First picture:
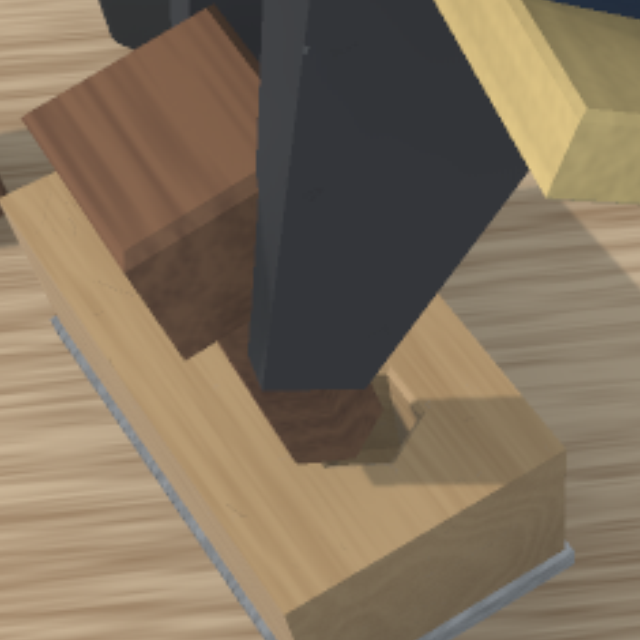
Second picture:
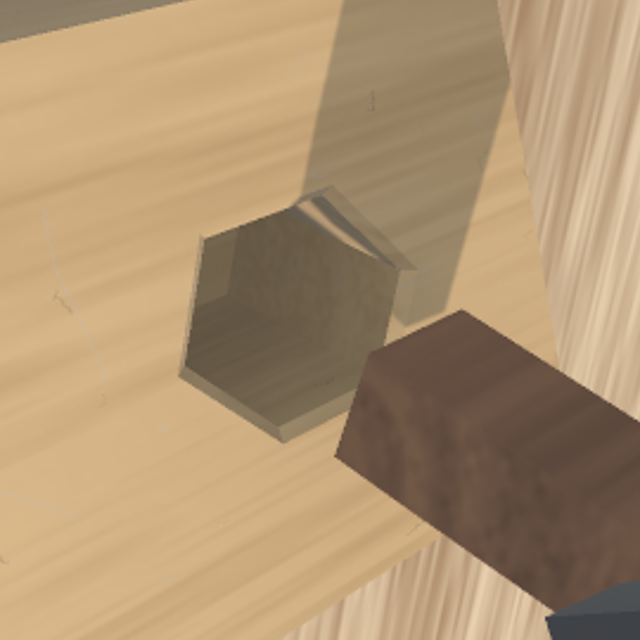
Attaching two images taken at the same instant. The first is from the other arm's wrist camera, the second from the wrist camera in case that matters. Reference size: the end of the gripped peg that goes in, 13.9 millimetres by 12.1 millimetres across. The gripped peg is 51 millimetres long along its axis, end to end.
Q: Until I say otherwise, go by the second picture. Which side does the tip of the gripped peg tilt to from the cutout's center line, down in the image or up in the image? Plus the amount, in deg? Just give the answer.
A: Up, 4 deg
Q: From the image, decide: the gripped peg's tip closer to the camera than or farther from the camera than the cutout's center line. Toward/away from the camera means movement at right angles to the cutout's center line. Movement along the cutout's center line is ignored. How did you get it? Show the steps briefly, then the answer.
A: The second picture: tip at [427, 407], cutout at [307, 319]
The first picture: tip at [325, 415], cutout at [357, 416]
Let g be the gap along the axis, d the offset away from the second picture's camera, and s the offset downward in the second picture
s ≈ 1.3 mm
In the second picture it looks 8.2 mm out along the axis: 0.63 g + 0.78 d - 0.01 s = 8.2
In the first picture it looks 0.7 mm out along the axis: 0.57 g - 0.71 d + 0.41 s = 0.7
Solving: g = 6.7 mm, d = 5.1 mm
Answer: Farther
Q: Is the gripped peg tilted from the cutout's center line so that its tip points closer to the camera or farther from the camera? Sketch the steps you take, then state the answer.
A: Tip at [427, 407]
10 mm back along its center line: [541, 483]
If it were straight, that would be at [536, 467]
The difference has a component of 13.9 px farther from the camera
At about 10.79 px/mm, that's 13.9 / 10.79 = 1.3 mm
Its back end leans asin(1.3 / 10) = 7° that way, so its tip points closer to the camera
Answer: Closer
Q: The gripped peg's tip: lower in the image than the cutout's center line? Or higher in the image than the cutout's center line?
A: Lower
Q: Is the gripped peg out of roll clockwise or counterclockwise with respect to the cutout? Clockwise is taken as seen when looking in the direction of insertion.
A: Clockwise
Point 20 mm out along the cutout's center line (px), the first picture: [334, 313]
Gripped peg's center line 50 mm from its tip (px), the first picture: [169, 132]
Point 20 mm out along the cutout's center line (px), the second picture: [533, 441]
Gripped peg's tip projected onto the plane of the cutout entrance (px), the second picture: [358, 369]
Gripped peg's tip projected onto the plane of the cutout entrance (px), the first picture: [333, 447]
